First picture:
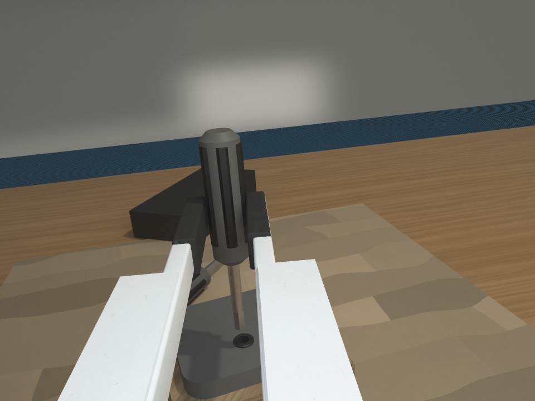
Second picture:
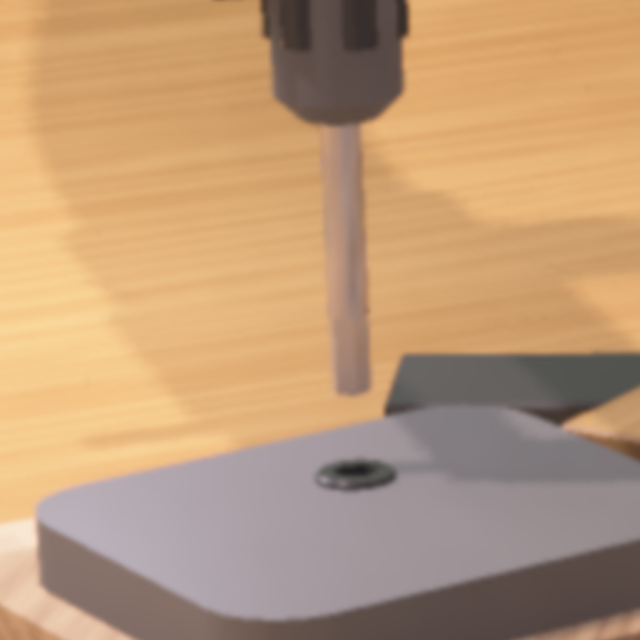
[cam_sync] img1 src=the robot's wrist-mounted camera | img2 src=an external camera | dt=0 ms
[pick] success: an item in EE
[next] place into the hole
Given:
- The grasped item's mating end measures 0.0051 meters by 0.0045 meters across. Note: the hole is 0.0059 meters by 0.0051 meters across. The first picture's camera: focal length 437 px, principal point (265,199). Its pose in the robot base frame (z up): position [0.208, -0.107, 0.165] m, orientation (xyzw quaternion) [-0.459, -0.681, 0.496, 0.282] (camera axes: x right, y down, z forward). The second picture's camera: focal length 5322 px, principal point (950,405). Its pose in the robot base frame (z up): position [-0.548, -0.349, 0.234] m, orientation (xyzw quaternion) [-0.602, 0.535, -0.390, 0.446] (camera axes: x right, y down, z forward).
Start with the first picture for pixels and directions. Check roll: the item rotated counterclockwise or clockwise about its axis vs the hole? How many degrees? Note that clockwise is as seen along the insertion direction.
Can't tell exactly from this view: somewhere between 35° clockwise and 1° clockwise. I'd look again from closer, or from another side.

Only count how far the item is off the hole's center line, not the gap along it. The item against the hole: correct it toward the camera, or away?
away
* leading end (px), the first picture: (240,327)
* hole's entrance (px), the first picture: (243,339)
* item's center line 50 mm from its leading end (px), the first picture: (229,228)
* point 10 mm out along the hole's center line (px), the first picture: (241,321)
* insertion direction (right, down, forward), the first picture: [0.07, 0.93, 0.35]
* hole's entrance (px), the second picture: (355,470)
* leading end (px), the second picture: (351,391)
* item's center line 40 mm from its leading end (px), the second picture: (338,75)
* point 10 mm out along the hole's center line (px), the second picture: (352,392)
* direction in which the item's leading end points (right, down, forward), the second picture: [0.01, 0.95, 0.30]
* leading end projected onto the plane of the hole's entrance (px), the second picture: (354,462)
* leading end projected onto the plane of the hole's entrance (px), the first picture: (241,343)
